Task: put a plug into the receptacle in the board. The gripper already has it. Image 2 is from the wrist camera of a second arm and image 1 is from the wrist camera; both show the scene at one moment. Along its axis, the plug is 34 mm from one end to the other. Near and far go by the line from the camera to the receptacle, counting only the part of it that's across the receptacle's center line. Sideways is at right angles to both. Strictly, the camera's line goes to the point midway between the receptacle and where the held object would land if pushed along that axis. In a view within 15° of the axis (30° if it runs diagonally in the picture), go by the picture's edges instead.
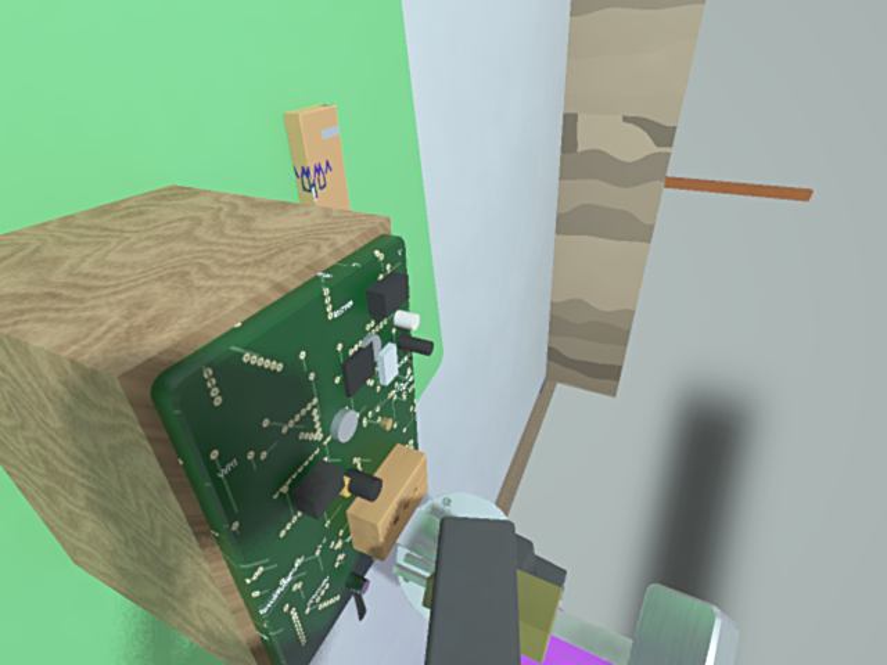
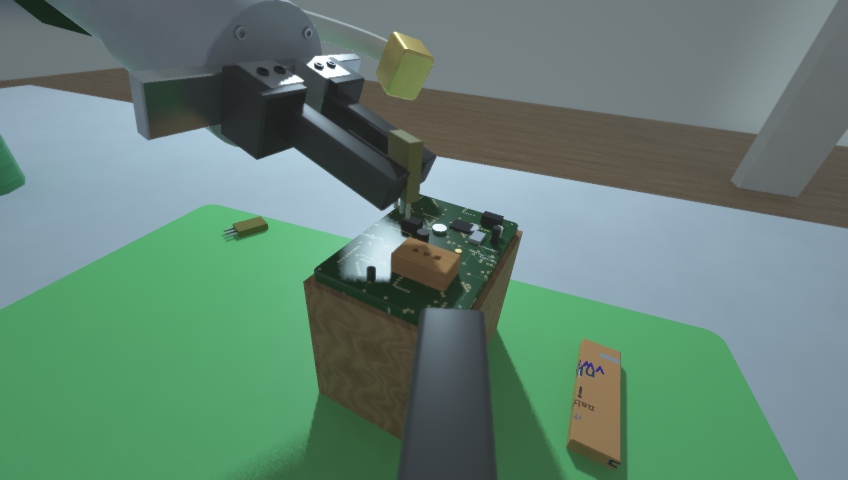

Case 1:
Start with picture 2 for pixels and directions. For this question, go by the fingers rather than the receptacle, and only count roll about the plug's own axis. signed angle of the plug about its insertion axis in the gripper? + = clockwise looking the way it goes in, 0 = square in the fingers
+29°
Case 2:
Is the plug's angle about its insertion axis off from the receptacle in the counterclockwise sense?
No.
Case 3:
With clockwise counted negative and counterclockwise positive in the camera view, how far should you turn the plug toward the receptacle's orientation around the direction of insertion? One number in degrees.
+29°
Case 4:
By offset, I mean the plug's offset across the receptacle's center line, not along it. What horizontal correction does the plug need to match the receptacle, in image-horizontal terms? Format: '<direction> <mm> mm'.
right 12 mm
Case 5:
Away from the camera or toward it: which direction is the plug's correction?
Toward the camera.
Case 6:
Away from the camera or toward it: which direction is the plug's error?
Away from the camera.
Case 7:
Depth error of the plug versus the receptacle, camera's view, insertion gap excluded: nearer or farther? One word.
farther
